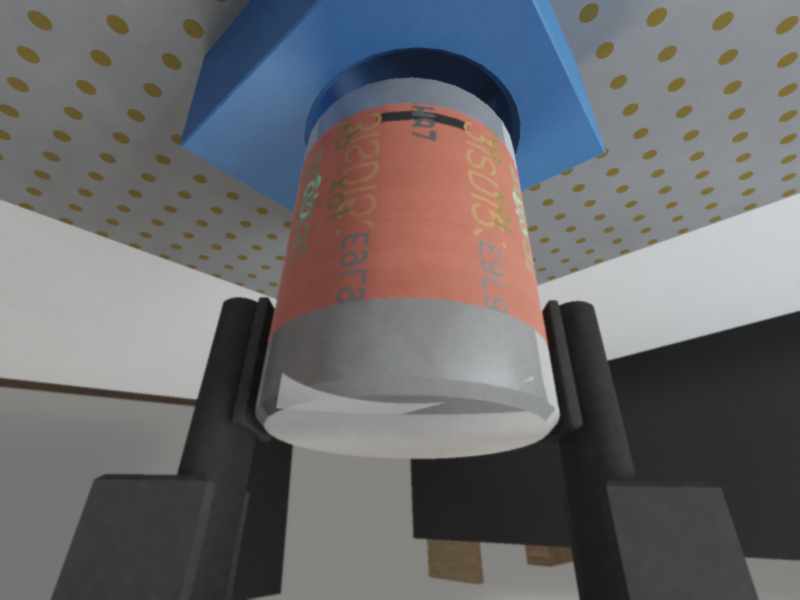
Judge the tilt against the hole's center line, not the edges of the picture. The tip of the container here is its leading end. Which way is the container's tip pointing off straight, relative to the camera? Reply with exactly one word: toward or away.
away

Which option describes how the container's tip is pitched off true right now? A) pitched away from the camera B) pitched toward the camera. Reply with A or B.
A

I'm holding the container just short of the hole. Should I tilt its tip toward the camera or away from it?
Toward the camera.

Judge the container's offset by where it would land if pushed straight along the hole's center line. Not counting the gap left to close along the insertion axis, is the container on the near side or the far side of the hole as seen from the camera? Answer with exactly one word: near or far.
near

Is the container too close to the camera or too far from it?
Too close

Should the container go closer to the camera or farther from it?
Farther

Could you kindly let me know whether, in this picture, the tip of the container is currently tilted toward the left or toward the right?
The tip is tilted toward the right.

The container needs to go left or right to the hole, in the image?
Right

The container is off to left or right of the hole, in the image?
Left

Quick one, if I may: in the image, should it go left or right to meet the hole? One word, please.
right
